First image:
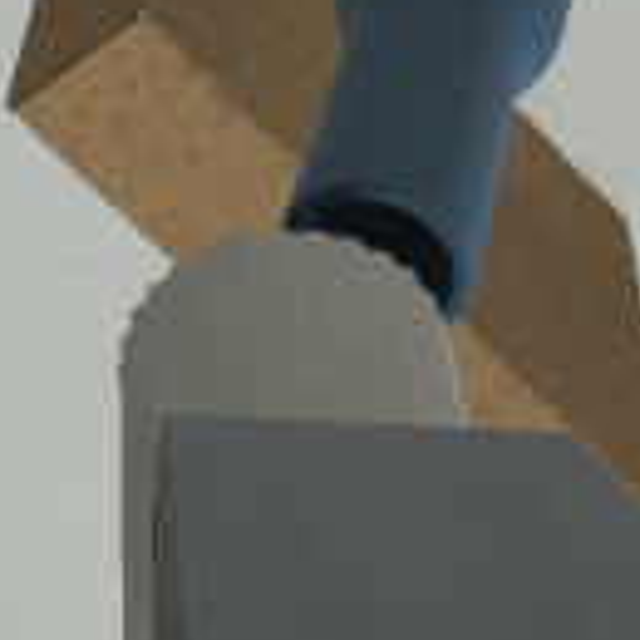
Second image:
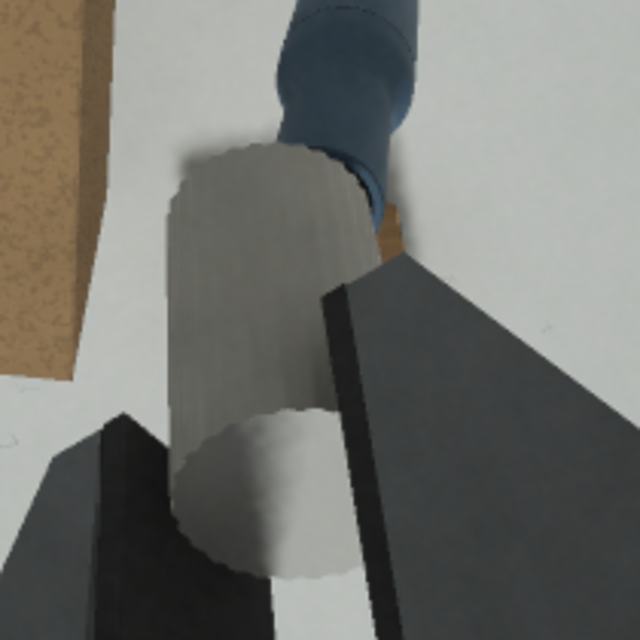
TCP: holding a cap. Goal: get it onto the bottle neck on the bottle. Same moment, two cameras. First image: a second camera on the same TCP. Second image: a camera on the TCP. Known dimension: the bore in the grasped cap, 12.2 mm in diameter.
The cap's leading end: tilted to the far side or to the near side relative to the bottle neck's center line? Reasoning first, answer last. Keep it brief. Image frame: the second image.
Leading end at x=267, y=221
20 mm back along its center line: x=293, y=438
If it were straight, that would be at x=226, y=381
The difference has a component of 45.5 px to the far side
At about 12.67 px/mm, that's 45.5 / 12.67 = 3.6 mm
Its rear end leans asin(3.6 / 20) = 10° that way, so its leading end points to the near side
Answer: near side
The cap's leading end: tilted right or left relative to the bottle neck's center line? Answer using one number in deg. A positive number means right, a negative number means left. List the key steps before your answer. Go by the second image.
Leading end at x=267, y=221
20 mm back along its center line: x=293, y=438
If it were straight, that would be at x=226, y=381
The difference has a component of 78.3 px right
At about 15.34 px/mm, that's 78.3 / 15.34 = 5.1 mm
Its rear end leans asin(5.1 / 20) = 15° that way, so its leading end points left
Answer: -15
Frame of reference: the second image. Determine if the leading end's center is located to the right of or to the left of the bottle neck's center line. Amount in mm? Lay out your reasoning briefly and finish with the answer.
Leading end at x=267, y=221, bottle neck at x=322, y=203
Gap along the axis ≈ 5.6 mm
Pushed straight on, it lands at x=276, y=187
Its miss has a component of 48.5 px left
Scale that way ≈ 11.79 px/mm
Offset = 48.5 / 11.79 = 4.1 mm
Answer: 4.1 mm left
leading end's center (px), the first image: x=283, y=358
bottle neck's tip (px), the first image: x=373, y=265
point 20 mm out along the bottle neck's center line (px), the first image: x=286, y=569
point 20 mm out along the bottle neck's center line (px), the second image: x=296, y=349
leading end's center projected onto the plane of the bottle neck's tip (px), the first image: x=307, y=285
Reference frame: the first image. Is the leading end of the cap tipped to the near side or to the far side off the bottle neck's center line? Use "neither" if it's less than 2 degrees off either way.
far side
